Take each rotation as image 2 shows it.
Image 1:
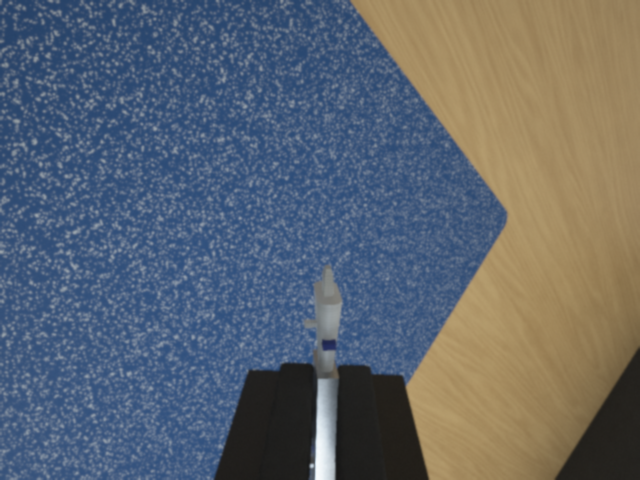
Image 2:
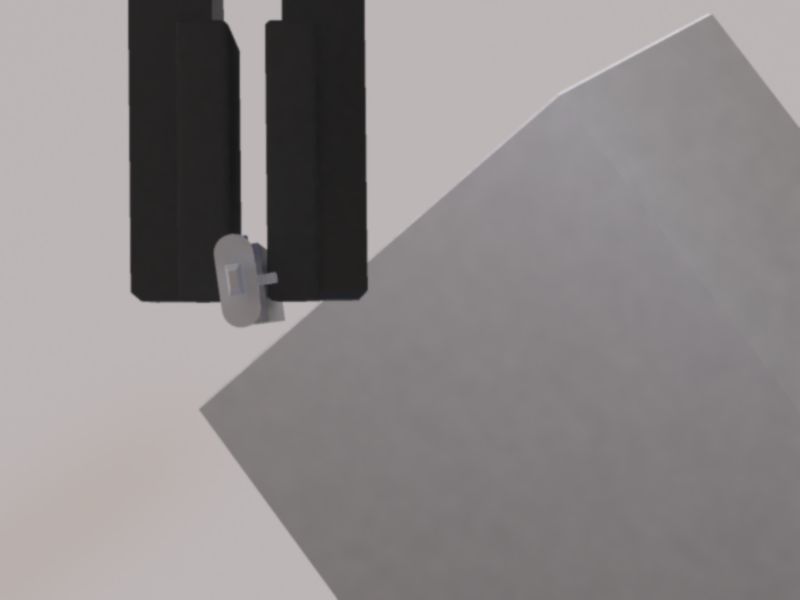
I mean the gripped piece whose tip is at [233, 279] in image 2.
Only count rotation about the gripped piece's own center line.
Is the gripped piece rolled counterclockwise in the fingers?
yes
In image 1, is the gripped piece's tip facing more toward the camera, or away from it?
toward
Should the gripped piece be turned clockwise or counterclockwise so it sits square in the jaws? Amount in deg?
clockwise, 7 degrees
